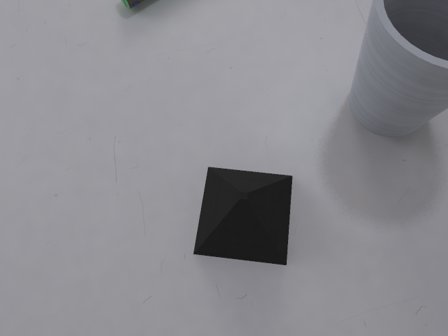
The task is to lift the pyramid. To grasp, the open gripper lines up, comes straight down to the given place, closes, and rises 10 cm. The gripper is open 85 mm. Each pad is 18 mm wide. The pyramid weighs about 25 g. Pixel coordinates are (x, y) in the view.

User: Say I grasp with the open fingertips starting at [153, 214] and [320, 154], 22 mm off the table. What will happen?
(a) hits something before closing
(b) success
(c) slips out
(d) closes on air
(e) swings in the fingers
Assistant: c
